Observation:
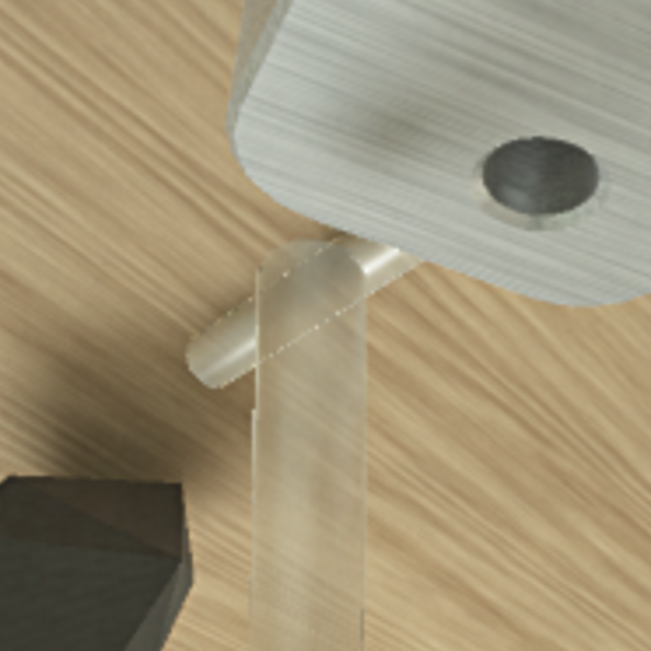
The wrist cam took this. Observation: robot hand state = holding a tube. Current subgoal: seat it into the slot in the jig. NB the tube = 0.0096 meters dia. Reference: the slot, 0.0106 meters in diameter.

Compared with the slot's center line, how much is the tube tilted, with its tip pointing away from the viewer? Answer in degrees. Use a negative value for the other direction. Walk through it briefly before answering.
If it were straight, the tube would be seen about 55° from end-on
It's seen about 57° from end-on
Its rear end leans 57 - 55 = 2° away from the viewer, so its tip points toward the viewer
=> -2
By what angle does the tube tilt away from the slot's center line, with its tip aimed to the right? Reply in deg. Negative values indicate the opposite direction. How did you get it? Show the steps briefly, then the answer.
Tip at (311, 268)
30 mm back along its center line: (307, 588)
If it were straight, that would be at (270, 581)
The difference has a component of 37.6 px to the right
At about 11.92 px/mm, that's 37.6 / 11.92 = 3.2 mm
Its rear end leans asin(3.2 / 30) = 6° that way, so its tip points to the left
=> -6
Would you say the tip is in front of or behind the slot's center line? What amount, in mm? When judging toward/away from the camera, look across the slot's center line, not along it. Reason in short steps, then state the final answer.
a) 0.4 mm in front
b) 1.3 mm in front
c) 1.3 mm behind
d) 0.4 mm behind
Tip at (311, 268), slot at (539, 186)
Gap along the axis ≈ 10.1 mm
Pushed straight in, it lands at (325, 171)
Its miss has a component of 9.9 px away from the viewer
Scale that way ≈ 7.5 px/mm
Offset = 9.9 / 7.5 = 1.3 mm
=> c
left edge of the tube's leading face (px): (263, 267)
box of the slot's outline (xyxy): [481, 145, 598, 224]
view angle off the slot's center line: 52 deg
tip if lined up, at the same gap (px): (530, 285)
